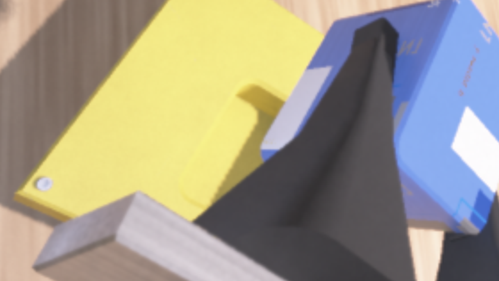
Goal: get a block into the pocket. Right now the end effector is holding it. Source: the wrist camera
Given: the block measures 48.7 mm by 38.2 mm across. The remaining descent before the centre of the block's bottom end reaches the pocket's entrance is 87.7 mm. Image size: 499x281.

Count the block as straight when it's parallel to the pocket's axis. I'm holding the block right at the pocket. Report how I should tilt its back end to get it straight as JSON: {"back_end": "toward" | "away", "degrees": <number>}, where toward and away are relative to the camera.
{"back_end": "toward", "degrees": 13}

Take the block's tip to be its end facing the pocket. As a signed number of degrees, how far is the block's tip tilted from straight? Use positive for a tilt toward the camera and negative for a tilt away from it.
+13°

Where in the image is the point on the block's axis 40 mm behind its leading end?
x=454, y=110

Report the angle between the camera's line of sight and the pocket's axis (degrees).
20°

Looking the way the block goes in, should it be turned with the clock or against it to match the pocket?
Against it

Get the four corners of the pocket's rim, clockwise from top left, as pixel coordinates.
x=247, y=76, x=328, y=125, x=273, y=238, x=177, y=190

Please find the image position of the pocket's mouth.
x=260, y=155

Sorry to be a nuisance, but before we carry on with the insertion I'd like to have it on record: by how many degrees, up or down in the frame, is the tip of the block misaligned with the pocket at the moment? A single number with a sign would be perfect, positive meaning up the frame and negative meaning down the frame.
+13°

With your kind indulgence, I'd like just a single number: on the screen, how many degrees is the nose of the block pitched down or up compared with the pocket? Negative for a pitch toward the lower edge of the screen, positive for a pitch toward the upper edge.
+13°

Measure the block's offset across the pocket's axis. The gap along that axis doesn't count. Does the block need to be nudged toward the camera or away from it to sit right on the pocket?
Away from it

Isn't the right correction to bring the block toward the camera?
No

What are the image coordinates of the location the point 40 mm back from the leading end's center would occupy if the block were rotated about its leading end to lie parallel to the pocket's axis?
x=418, y=86

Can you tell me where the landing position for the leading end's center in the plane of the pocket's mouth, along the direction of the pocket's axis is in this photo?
x=243, y=158

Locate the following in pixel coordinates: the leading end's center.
x=342, y=118
